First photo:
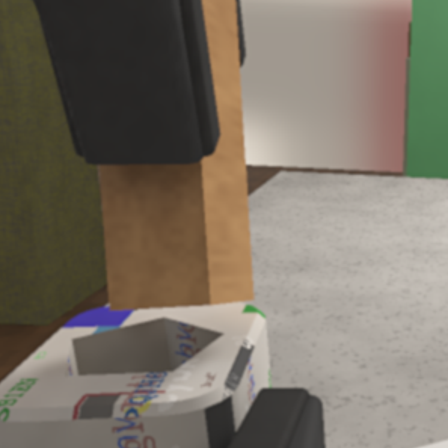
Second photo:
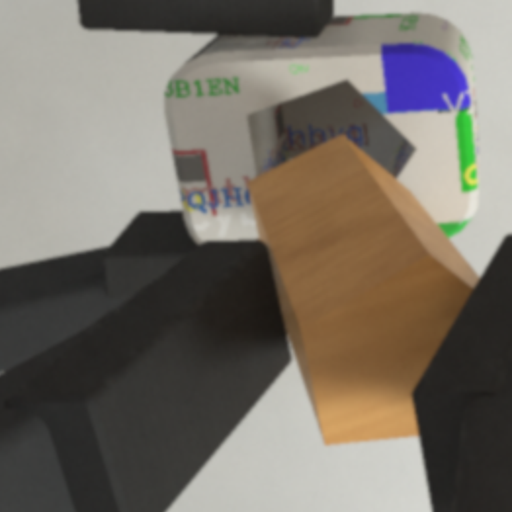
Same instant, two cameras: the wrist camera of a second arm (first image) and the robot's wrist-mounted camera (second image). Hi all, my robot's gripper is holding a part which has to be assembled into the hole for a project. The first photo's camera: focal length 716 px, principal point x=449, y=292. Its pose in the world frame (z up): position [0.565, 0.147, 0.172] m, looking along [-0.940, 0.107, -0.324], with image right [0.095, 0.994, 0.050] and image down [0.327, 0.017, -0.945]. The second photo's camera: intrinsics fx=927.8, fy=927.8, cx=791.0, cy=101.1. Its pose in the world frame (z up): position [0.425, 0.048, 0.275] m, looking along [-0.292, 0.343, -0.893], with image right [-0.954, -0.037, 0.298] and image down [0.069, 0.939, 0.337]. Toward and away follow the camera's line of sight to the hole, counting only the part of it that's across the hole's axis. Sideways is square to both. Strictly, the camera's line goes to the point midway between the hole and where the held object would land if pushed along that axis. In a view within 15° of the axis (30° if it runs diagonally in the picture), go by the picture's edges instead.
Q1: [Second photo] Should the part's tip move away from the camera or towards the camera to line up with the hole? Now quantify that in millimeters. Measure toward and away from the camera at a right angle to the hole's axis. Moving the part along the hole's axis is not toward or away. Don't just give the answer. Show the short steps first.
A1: The second photo: tip at x=328, y=209, hole at x=328, y=155
The first photo: tip at x=177, y=305, hole at x=141, y=345
Let g be the gap along the axis, d the offset away from the second photo's camera, and s the offset to the right in the second photo
s ≈ 2.9 mm
In the second photo it looks 7.8 mm out along the axis: 0.37 g + 0.93 d - 0.02 s = 7.8
In the first photo it looks 5.6 mm out along the axis: 0.93 g - 0.26 d + 0.26 s = 5.6
Solving: g = 6.8 mm, d = 5.7 mm
So: 5.7 mm towards

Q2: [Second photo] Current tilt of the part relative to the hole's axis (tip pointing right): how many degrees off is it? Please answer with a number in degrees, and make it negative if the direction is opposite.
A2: -15

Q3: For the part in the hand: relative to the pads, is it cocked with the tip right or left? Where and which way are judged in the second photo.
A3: left

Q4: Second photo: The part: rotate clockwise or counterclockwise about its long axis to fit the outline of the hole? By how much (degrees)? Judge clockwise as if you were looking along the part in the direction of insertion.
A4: 2 degrees clockwise

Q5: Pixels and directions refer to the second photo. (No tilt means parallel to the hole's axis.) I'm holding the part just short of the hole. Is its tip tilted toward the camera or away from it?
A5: Away from the camera.

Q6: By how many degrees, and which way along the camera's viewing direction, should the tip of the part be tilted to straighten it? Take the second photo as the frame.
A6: 9° toward the camera
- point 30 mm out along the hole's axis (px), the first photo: x=113, y=161
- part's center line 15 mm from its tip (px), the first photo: x=171, y=212
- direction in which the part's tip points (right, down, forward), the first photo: [0.05, 1.00, 0.03]
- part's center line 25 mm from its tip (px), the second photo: x=361, y=270
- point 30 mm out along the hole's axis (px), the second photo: x=294, y=234
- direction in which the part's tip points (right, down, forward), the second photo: [-0.57, -0.23, 0.79]
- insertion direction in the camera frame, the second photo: [-0.30, -0.29, 0.91]
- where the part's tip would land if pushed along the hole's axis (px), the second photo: x=334, y=193
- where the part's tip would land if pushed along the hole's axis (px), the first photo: x=182, y=344
